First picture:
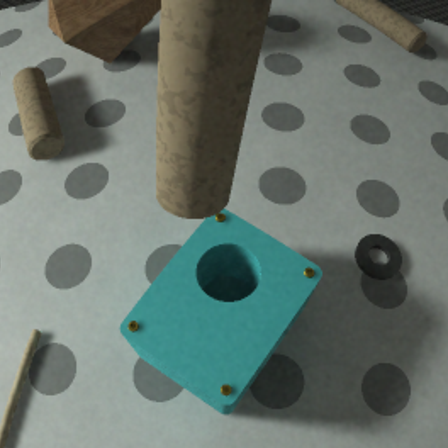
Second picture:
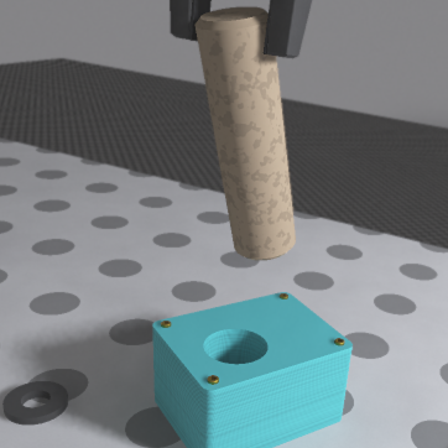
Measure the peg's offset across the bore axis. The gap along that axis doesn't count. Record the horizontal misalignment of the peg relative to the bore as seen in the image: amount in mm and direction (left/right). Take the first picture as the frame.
12.4 mm left
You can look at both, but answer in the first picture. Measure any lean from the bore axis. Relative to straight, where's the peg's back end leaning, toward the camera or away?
It's leaning away from the camera.
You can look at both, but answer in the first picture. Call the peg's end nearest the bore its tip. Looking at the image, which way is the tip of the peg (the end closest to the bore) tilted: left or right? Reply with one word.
left
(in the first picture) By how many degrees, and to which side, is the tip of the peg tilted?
7° to the left
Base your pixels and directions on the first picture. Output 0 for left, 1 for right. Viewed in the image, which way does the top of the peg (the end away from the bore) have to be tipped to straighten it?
0
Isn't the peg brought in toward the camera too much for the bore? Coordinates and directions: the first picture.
No
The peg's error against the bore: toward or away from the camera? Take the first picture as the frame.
Away
